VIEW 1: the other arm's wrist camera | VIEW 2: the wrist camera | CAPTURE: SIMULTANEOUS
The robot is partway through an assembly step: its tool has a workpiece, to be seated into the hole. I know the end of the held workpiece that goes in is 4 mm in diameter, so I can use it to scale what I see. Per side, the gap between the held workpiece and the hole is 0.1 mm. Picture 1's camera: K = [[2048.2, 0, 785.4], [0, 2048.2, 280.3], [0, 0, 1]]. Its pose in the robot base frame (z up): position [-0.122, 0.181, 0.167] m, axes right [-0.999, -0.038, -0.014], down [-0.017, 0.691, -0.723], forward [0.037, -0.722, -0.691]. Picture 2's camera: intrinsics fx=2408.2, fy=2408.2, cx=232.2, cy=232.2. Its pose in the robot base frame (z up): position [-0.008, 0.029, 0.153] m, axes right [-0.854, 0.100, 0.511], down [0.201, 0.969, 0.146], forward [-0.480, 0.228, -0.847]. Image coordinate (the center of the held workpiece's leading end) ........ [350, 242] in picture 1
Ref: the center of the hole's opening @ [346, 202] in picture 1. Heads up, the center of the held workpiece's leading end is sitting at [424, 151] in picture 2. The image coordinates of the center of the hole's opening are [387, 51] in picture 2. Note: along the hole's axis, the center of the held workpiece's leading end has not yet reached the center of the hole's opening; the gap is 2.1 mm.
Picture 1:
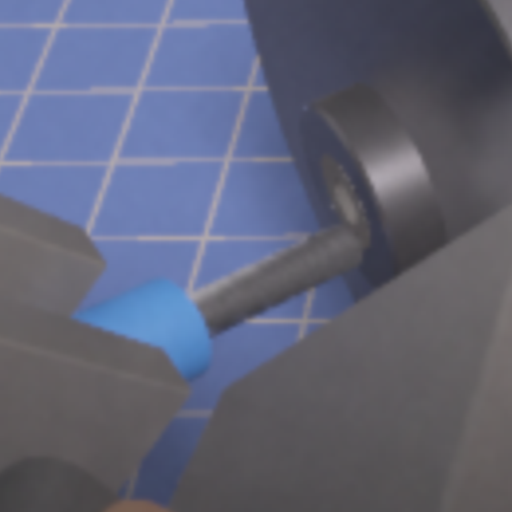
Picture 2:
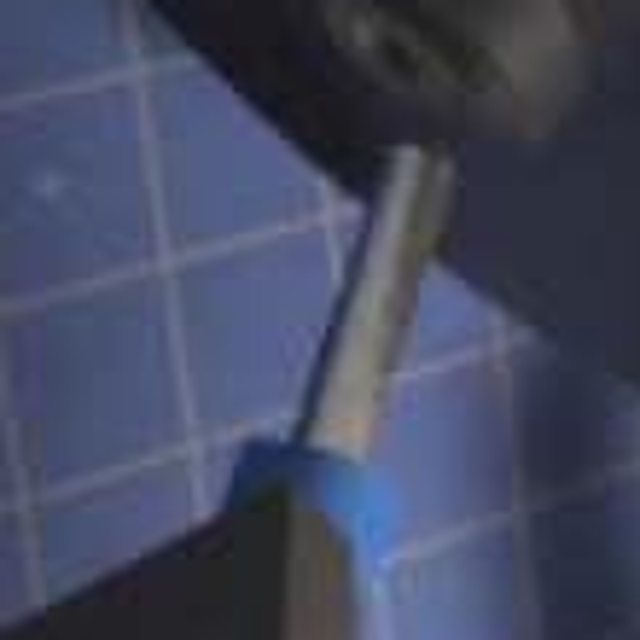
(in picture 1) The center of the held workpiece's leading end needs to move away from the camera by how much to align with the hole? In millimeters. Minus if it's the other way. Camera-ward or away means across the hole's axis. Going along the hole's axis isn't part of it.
4.2
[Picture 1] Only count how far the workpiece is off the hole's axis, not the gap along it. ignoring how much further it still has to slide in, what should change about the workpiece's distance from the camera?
make it farther
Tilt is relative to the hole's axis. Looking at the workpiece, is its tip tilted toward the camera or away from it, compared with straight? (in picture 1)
away
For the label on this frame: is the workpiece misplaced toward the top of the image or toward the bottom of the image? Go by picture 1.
Bottom
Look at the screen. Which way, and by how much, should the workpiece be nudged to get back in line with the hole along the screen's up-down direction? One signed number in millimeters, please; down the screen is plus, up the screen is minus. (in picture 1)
-3.4 mm
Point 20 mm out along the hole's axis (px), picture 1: [126, 295]
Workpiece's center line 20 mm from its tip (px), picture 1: [155, 337]
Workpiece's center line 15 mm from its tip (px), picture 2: [339, 414]
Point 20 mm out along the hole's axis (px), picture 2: [146, 340]
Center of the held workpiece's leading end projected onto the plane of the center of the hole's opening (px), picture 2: [448, 121]
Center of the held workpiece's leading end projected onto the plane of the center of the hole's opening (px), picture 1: [373, 233]
